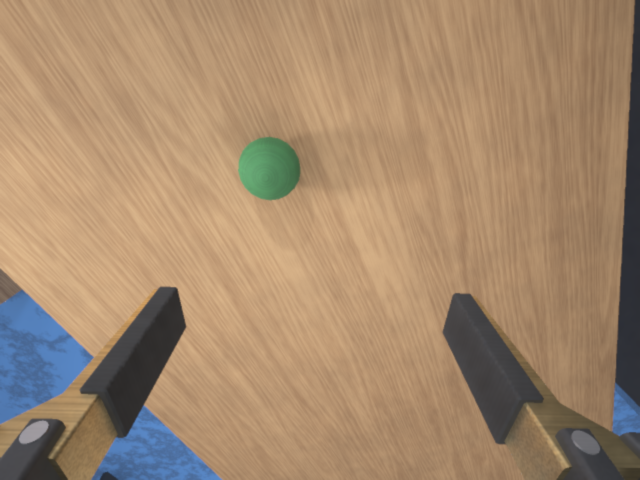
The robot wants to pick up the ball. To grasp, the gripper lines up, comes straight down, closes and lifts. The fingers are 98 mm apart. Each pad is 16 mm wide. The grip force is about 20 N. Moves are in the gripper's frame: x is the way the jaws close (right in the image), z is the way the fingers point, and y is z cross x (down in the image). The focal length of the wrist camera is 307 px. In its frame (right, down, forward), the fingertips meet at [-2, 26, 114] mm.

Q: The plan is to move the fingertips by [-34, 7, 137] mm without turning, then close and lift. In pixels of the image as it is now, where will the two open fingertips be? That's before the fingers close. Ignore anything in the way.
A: [211, 197] and [337, 201]

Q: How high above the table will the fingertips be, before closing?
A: 53 mm

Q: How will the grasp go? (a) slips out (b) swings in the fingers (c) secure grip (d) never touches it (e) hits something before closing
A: d

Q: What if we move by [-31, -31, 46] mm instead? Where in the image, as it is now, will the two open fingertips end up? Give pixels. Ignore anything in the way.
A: [141, 185] and [357, 190]

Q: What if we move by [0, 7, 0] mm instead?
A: [186, 321] and [443, 327]

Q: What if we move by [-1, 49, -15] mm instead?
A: [185, 428] and [430, 432]

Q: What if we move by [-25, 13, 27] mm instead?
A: [156, 290] and [366, 295]

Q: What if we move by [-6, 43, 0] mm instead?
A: [186, 385] and [411, 389]

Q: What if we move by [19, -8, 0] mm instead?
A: [233, 291] and [505, 297]
